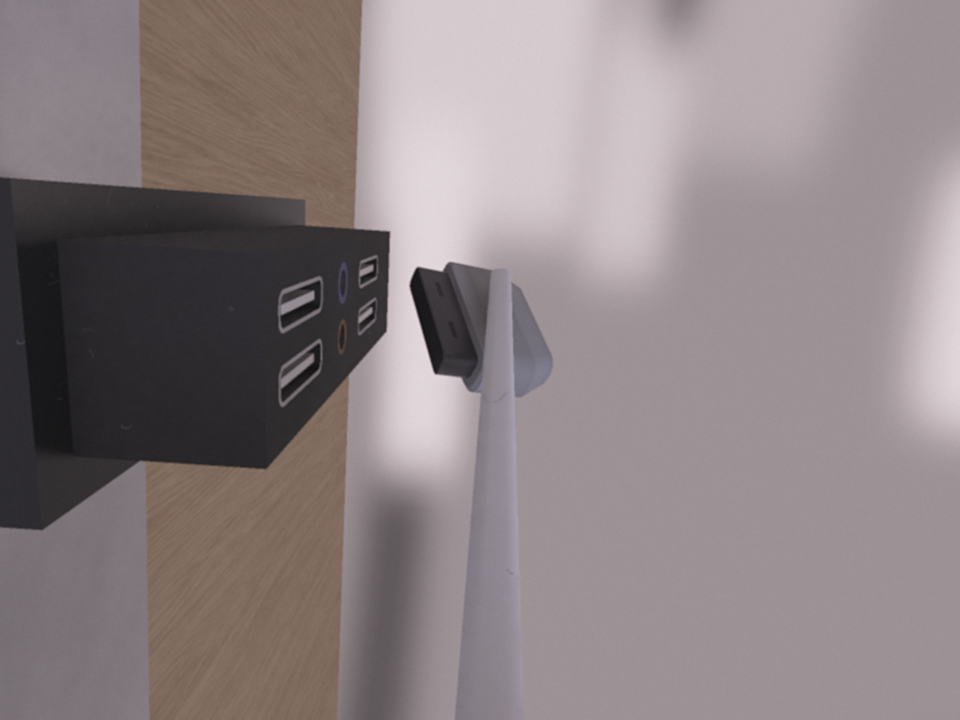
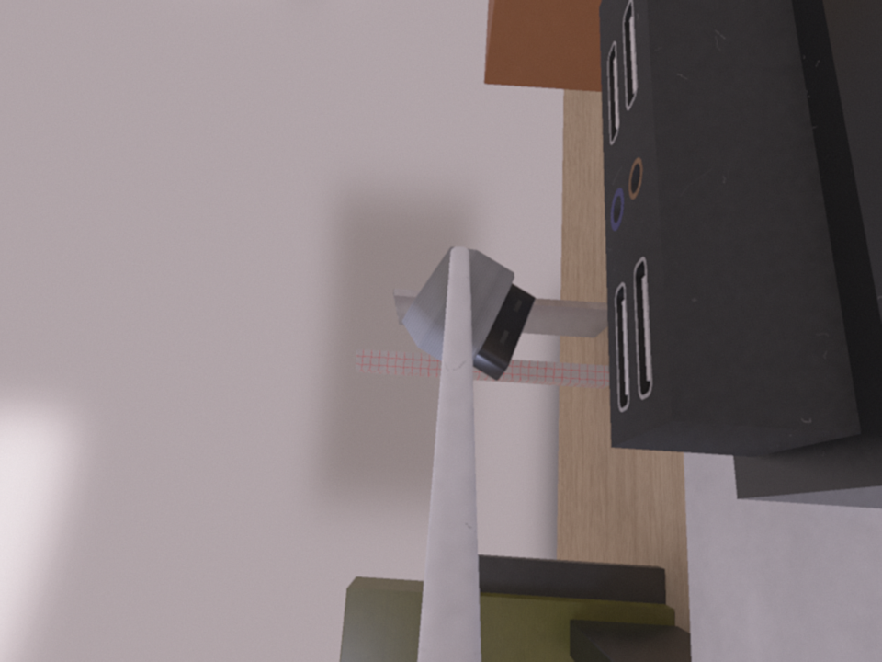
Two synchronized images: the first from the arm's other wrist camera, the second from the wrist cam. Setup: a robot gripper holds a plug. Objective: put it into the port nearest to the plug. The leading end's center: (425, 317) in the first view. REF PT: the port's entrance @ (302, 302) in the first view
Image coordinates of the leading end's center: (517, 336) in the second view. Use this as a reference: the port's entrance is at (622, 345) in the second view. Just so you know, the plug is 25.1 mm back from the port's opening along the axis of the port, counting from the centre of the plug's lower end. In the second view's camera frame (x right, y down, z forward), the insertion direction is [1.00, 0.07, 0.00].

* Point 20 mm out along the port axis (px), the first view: (400, 308)
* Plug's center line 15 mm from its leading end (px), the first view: (489, 327)
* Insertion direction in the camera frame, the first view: [-1.00, -0.07, 0.00]
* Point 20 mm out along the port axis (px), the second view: (538, 340)
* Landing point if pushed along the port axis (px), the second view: (623, 343)
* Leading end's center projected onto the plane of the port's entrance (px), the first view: (302, 309)

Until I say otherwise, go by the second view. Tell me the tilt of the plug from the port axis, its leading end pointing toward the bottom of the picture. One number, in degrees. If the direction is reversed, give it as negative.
27

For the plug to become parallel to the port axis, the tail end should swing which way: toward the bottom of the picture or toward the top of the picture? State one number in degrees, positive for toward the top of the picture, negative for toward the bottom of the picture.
-27

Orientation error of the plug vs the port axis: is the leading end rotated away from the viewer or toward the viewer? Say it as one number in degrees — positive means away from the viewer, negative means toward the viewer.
1

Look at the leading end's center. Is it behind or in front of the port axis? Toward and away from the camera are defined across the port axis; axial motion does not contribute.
In front

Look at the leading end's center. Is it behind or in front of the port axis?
In front

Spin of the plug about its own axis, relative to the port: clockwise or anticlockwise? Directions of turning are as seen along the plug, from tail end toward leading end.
Anticlockwise

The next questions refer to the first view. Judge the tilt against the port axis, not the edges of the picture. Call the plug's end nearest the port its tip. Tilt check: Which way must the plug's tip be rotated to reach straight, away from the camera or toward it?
The tip must be rotated 27° away from the camera.
